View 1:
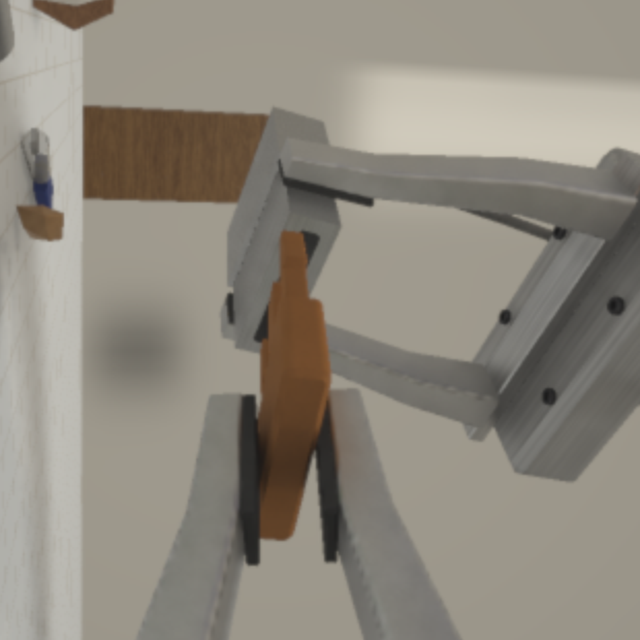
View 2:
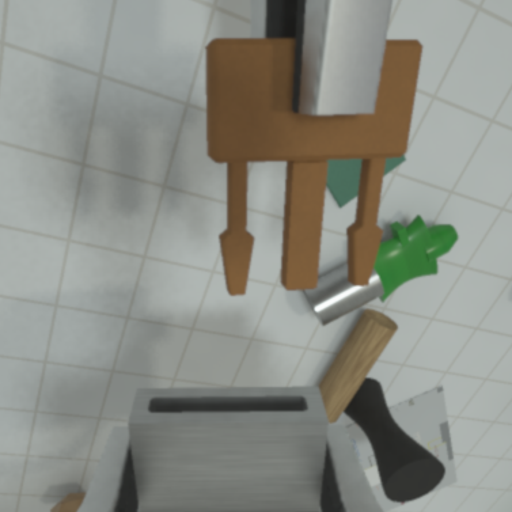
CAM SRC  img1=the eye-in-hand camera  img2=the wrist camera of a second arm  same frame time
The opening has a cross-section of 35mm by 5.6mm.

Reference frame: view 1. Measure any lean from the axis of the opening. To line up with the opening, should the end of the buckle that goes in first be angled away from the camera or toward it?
toward
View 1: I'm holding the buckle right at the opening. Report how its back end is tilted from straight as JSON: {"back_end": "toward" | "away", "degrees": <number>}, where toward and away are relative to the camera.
{"back_end": "toward", "degrees": 2}
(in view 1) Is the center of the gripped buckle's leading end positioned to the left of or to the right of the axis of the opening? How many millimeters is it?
left, 1.1 mm
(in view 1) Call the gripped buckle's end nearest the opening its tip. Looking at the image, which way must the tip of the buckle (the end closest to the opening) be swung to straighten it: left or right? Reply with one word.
left
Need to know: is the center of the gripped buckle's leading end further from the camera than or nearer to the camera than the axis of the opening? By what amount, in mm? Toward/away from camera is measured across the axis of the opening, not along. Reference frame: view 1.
nearer, 17.2 mm
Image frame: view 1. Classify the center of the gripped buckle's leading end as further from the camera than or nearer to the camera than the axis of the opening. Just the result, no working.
nearer
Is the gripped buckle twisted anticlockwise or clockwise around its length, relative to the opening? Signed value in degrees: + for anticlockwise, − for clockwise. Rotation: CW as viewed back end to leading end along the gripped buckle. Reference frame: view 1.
+11
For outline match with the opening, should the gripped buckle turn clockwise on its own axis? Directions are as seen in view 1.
yes
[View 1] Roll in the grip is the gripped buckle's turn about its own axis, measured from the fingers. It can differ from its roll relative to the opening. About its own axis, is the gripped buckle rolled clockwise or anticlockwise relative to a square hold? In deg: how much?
clockwise, 11°
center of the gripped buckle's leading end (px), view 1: [280, 294]
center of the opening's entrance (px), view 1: [285, 290]
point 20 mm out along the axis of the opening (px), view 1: [291, 344]
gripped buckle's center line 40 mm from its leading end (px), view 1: [287, 440]
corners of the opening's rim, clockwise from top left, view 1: [299, 229], [321, 235], [272, 345], [252, 340]
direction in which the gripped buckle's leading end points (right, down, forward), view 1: [-0.01, -0.53, 0.85]
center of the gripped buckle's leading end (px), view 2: [298, 287]
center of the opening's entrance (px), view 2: [227, 404]
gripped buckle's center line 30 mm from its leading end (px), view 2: [308, 135]
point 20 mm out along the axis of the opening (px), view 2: [226, 324]
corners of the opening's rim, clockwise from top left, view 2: [150, 397], [305, 395], [308, 411], [147, 412]
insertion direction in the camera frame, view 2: [0.02, 0.88, 0.48]
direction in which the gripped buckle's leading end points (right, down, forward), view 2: [0.01, 0.90, 0.44]
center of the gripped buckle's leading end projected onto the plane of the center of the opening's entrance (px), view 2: [292, 382]
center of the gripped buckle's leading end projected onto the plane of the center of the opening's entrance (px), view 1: [274, 231]
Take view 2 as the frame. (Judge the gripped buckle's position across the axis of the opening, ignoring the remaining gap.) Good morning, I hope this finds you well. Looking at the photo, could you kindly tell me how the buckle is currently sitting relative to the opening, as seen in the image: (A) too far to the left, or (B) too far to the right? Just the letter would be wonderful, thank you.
B
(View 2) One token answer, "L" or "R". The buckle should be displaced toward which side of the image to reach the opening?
L
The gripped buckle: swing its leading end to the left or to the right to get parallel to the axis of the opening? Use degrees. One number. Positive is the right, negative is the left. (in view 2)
+1
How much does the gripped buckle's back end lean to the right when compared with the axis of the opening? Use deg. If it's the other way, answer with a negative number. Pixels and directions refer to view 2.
+1
